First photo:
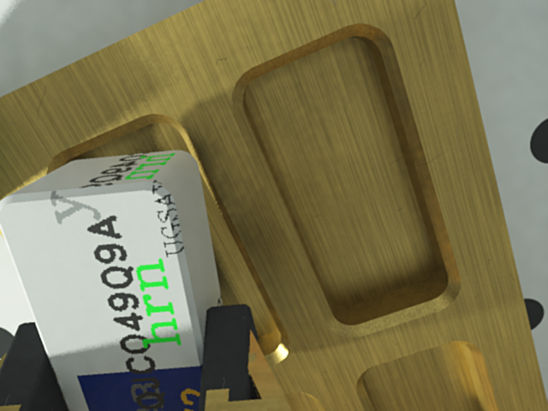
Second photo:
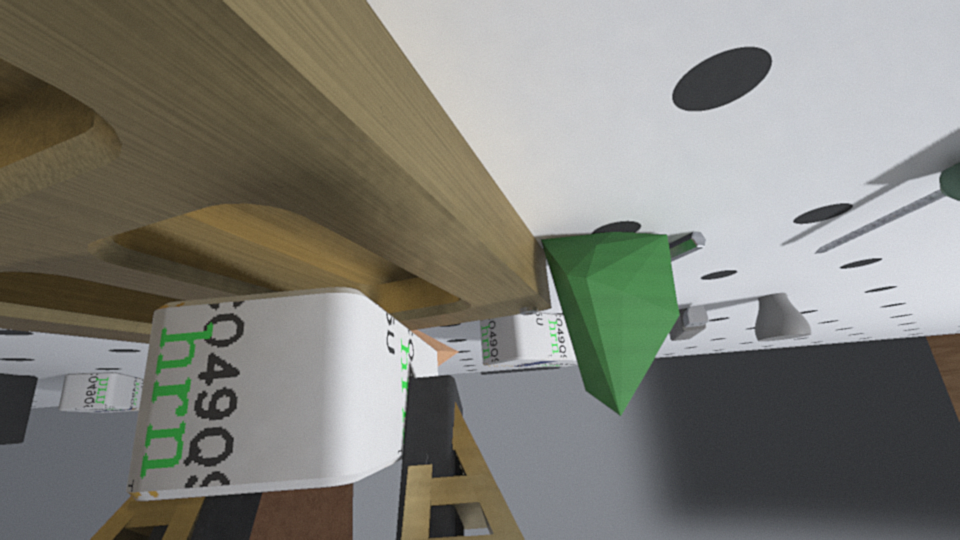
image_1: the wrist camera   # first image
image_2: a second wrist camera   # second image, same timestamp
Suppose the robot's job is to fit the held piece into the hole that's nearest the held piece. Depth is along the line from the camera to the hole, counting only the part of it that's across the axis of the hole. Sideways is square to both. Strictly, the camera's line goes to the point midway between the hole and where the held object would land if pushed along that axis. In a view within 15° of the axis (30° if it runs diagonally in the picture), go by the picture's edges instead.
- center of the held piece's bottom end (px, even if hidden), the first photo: (160, 293)
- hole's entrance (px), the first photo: (178, 269)
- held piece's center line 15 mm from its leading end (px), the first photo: (137, 343)
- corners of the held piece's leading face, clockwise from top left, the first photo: (66, 164), (192, 152), (235, 395), (135, 403)
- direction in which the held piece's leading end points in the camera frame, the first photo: [0.00, -0.36, 0.93]
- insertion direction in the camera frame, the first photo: [0.00, -0.36, 0.93]
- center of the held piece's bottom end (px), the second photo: (343, 334)
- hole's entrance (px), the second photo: (335, 288)
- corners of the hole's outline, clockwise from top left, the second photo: (88, 253), (258, 204), (469, 308), (368, 324)
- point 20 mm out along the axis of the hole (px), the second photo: (332, 402)
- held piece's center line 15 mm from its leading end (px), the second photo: (341, 424)
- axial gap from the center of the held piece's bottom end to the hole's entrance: 8.7 mm
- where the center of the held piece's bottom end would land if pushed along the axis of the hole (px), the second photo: (344, 287)
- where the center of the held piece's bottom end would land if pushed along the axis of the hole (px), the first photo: (170, 272)
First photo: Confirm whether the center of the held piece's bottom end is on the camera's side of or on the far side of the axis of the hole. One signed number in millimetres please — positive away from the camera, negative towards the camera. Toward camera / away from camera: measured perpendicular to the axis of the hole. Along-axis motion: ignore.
+1.3
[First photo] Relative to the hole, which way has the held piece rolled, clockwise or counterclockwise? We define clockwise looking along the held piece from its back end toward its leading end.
clockwise
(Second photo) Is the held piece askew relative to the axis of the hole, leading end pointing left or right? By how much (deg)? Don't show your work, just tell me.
0 degrees
